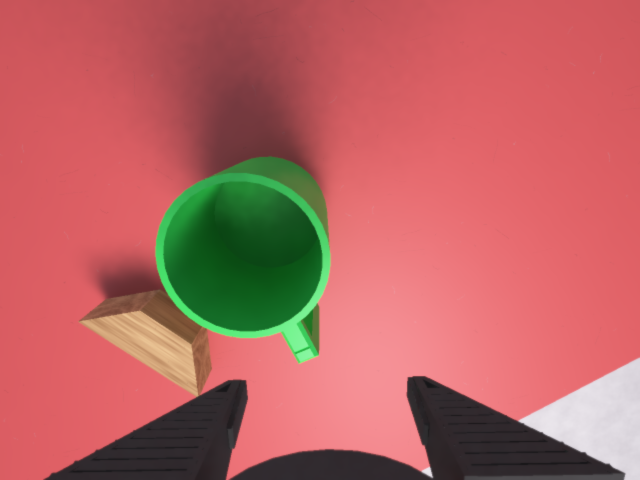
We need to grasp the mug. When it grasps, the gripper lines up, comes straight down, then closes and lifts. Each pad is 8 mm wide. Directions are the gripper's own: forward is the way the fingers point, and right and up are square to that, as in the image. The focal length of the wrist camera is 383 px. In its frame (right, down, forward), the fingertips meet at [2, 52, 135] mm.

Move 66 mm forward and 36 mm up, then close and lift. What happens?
It's held firmly, and lifts cleanly.

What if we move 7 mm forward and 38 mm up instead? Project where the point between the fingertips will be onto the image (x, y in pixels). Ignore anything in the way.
[324, 280]

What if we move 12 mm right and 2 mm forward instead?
[360, 382]
